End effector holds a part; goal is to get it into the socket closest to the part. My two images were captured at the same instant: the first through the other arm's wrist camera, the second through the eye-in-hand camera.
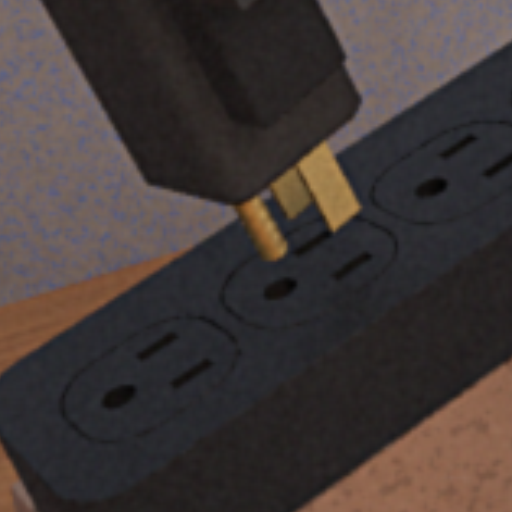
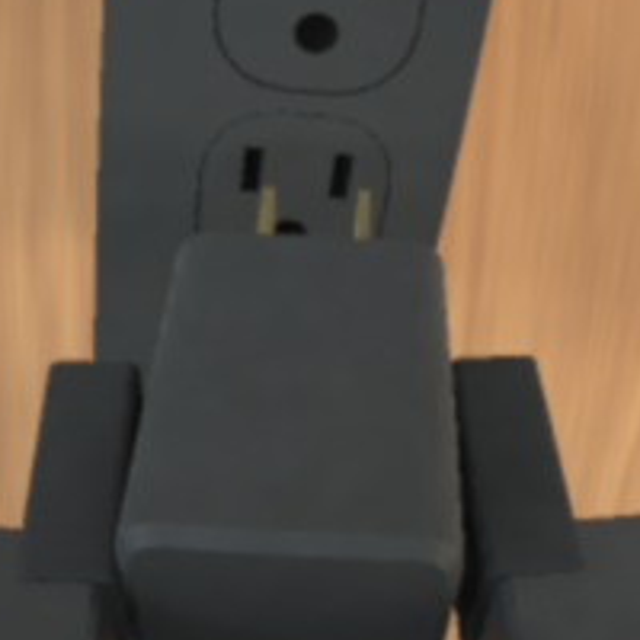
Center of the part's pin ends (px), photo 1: [301, 233]
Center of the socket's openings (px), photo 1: [307, 270]
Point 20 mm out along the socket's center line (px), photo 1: [266, 173]
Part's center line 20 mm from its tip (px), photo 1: [247, 135]
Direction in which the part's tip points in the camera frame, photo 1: [0.47, 0.82, 0.33]
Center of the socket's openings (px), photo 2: [292, 203]
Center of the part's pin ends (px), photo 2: [315, 235]
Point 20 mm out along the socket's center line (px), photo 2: [298, 289]
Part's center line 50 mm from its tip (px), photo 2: [294, 530]
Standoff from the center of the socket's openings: 8.4 mm
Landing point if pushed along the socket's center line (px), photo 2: [311, 201]
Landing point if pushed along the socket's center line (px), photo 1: [318, 273]
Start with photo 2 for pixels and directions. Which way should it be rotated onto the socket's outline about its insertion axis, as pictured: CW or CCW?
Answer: CW
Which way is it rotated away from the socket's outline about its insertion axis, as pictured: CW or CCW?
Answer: CCW
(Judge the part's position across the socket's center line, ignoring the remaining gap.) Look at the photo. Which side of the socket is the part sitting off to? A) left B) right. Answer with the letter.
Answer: B
